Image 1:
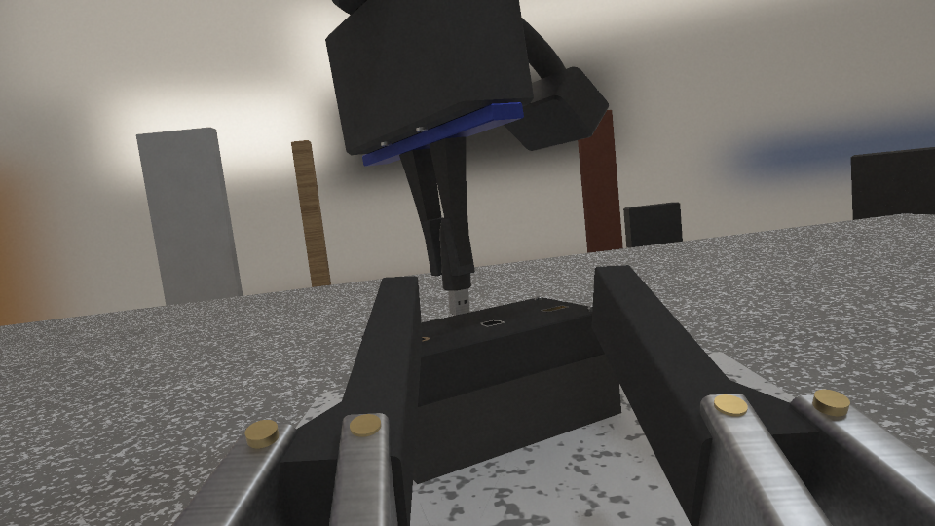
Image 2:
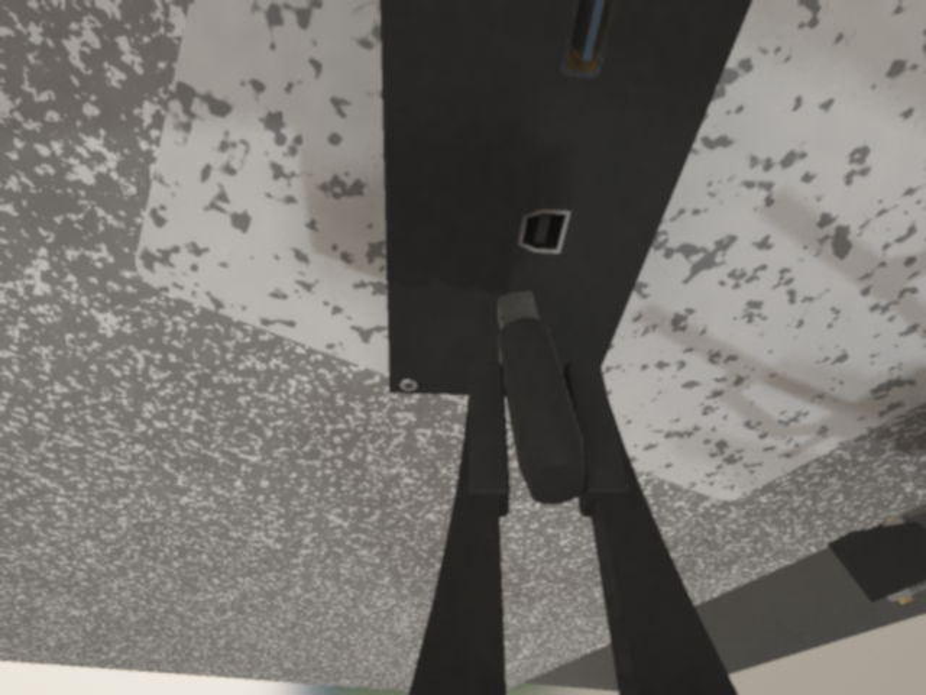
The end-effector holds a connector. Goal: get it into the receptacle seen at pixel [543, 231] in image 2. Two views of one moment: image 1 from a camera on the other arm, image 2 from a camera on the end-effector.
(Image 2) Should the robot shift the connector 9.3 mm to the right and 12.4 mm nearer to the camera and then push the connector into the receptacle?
No. Tilt the connector's back end 3° to the left, pivoting on its tip. Twist it 8° clockwise, as seen from its back end. Then make that move, and guide it straight in.
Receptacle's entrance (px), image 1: [491, 323]
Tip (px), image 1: [458, 313]
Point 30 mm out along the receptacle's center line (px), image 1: [485, 261]
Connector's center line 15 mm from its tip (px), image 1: [456, 282]
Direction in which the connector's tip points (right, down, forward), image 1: [0.05, 0.99, 0.13]
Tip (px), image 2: [514, 306]
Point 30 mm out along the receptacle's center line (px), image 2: [568, 327]
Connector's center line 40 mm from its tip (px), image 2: [550, 457]
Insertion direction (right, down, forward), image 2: [-0.03, -0.70, 0.71]
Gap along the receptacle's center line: 7.3 mm
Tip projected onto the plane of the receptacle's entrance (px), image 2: [510, 286]
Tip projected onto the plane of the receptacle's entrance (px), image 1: [460, 327]

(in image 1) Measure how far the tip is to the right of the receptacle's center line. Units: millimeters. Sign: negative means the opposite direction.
-15.3

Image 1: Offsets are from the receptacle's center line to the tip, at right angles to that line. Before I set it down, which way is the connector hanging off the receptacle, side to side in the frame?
Left
